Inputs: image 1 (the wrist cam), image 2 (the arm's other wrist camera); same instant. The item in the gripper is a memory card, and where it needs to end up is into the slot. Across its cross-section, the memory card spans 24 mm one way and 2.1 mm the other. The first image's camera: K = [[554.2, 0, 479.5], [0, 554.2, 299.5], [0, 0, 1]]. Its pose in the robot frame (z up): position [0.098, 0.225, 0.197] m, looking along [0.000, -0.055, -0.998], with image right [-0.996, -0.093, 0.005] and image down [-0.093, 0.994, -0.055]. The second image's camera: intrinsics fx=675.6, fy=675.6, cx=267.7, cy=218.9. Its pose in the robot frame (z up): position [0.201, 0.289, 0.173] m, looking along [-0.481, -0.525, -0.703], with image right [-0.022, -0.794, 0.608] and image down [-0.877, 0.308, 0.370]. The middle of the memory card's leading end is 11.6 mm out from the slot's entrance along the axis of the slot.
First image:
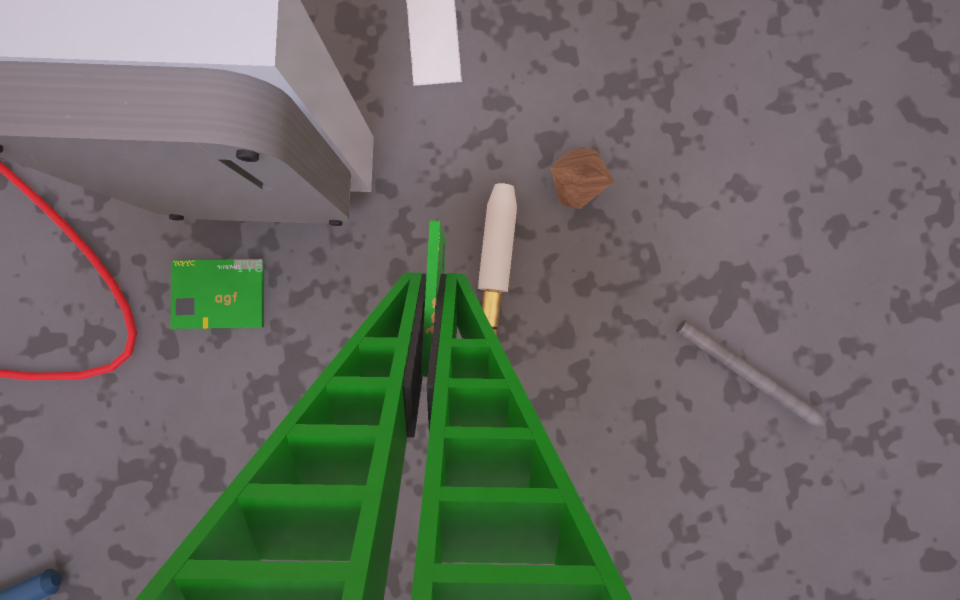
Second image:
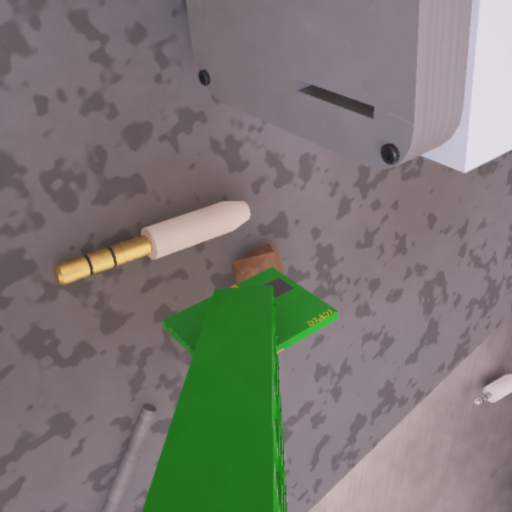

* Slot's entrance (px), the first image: (247, 176)
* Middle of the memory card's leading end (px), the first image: (438, 231)
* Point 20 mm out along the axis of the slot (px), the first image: (242, 262)
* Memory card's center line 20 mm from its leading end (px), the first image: (433, 319)
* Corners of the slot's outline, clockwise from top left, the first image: (216, 159), (229, 159), (273, 189), (262, 189)
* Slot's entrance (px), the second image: (332, 97)
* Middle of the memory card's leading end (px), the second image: (304, 291)
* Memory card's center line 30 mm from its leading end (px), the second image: (198, 346)
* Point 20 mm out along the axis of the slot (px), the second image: (257, 125)
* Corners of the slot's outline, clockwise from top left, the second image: (295, 78), (374, 106), (373, 119), (296, 90)
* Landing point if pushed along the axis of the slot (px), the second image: (340, 271)
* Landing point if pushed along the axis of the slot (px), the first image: (440, 181)
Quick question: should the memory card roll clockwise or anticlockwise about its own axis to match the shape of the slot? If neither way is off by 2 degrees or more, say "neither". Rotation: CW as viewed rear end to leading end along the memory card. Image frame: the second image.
neither
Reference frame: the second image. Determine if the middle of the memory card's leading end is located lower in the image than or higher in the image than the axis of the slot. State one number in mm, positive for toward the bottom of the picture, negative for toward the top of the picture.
+36.9
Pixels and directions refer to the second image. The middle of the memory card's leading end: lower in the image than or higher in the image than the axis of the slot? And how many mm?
Lower, 36.9 mm
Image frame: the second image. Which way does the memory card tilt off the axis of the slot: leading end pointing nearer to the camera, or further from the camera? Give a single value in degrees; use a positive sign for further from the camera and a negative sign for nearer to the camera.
+1
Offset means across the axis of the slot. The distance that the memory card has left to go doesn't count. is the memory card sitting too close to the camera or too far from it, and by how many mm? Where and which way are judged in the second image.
too far from the camera, 25.3 mm
